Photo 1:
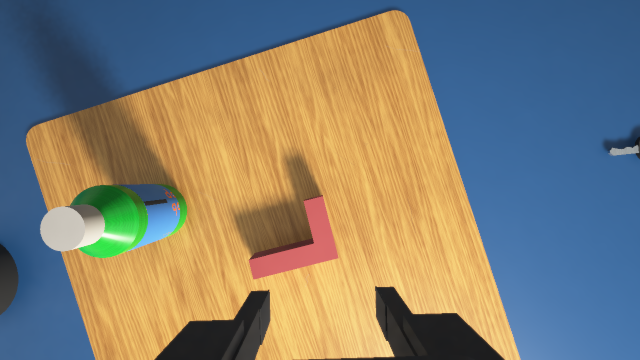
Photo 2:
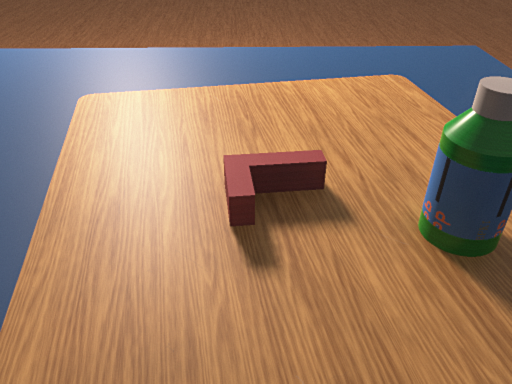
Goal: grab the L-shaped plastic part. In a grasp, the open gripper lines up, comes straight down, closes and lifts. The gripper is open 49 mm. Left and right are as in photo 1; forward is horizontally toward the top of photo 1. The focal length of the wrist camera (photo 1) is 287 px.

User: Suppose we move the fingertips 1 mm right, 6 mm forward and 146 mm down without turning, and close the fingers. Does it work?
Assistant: Yes

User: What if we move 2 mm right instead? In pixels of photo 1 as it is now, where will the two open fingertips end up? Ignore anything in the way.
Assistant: [273, 304] and [379, 301]

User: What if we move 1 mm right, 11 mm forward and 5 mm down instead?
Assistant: [274, 277] and [376, 274]

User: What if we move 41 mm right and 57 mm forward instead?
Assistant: [357, 182] and [462, 179]

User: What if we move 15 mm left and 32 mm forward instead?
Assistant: [238, 236] and [343, 233]
